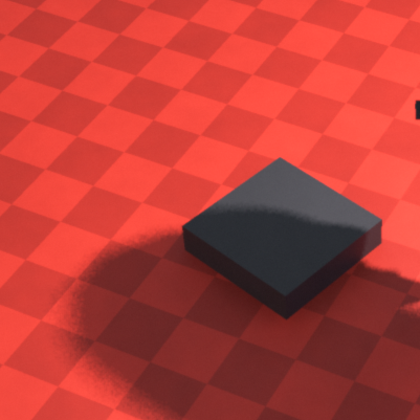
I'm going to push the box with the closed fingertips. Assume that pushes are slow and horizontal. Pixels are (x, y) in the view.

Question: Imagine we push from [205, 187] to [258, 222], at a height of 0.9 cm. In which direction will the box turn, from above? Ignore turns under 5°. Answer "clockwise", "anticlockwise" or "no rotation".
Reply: no rotation

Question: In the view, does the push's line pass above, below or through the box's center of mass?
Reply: Through it

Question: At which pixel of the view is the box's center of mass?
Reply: [283, 234]

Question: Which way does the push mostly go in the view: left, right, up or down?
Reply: right
